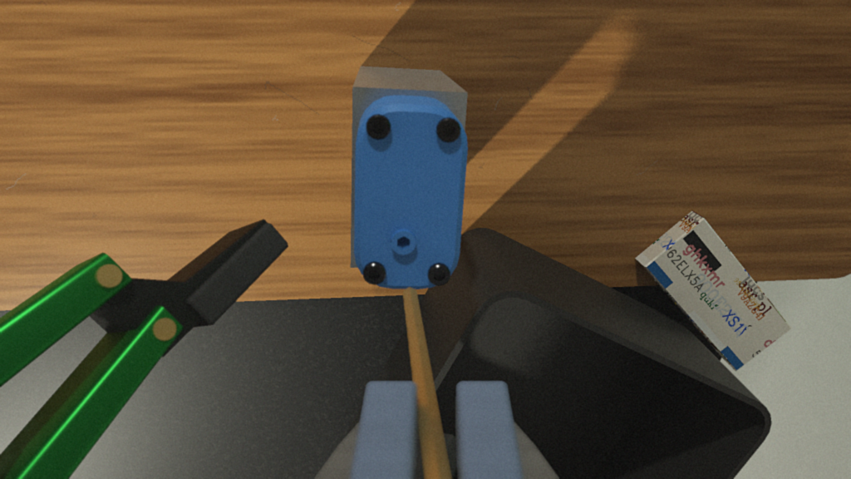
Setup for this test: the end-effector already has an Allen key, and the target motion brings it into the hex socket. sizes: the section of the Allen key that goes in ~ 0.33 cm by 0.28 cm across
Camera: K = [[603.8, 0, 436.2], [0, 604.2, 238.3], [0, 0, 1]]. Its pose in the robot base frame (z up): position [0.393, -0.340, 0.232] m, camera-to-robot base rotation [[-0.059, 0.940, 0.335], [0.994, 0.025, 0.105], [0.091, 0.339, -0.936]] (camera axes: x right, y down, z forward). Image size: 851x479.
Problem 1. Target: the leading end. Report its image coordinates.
[409, 293]
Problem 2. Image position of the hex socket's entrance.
[403, 243]
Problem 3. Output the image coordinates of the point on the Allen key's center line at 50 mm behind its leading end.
[428, 416]
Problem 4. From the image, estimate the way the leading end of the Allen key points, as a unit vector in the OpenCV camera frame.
[-0.09, -0.23, 0.97]
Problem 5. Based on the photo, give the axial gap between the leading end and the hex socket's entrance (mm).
30.6 mm
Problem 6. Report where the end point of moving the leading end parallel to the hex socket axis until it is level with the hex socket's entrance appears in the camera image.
[403, 243]
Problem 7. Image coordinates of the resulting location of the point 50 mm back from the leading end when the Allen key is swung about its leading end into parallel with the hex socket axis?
[428, 452]
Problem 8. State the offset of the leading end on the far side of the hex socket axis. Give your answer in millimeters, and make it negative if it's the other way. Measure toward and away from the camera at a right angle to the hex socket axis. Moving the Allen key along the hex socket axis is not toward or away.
0.2
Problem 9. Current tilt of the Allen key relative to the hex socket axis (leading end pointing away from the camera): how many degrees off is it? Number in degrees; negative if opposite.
6.4
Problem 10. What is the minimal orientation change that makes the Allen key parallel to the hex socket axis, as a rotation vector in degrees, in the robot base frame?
[0, 6, 0]
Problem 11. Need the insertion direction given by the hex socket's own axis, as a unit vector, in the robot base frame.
[0.00, 0.00, -1.00]
